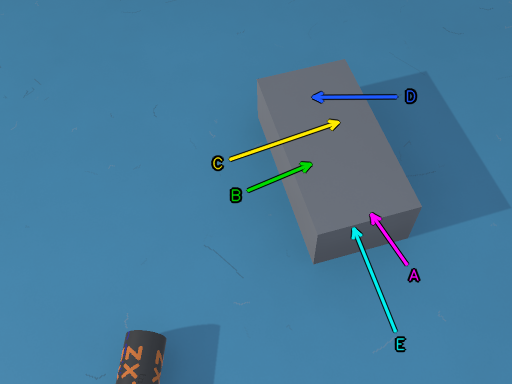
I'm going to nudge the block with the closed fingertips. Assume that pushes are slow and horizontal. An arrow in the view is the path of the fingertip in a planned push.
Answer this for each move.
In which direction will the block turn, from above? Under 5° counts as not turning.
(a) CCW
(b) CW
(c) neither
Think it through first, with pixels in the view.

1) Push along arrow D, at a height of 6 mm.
Center of mass: (329, 156)
Path: (396, 96) to (313, 97)
Looking along the push, its line passes 42 mm right of the center of mass.
Pushing on the right turns it counterclockwise.
Answer: a
